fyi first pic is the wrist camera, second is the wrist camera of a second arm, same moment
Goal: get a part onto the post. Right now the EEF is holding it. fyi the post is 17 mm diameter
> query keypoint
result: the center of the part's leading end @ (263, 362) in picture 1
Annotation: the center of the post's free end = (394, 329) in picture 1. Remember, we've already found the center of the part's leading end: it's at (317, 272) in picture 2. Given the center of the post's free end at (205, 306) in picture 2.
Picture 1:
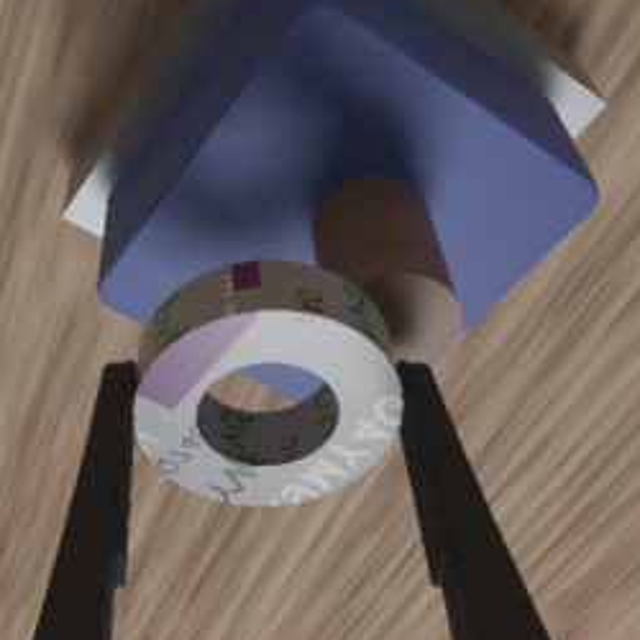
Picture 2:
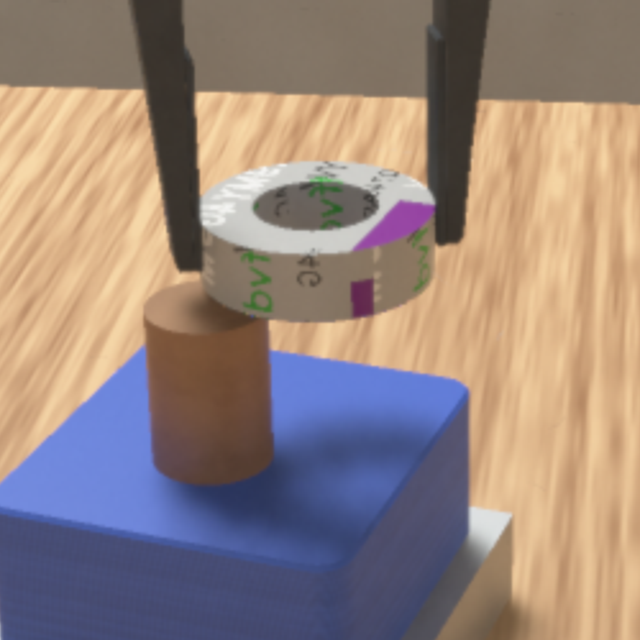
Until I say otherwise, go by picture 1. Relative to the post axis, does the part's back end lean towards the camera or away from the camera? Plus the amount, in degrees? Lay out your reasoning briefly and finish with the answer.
If it were straight, the part would be seen about 41° from end-on
It's seen about 41° from end-on
Its back end leans 41 - 41 = 0°
Answer: 0 deg
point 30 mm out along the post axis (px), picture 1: (436, 508)
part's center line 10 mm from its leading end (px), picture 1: (267, 416)
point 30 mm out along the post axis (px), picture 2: (195, 99)
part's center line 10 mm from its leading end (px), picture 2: (315, 206)
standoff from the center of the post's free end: 1.0 mm
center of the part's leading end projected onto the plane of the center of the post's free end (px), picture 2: (317, 279)
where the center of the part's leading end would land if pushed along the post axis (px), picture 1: (262, 357)
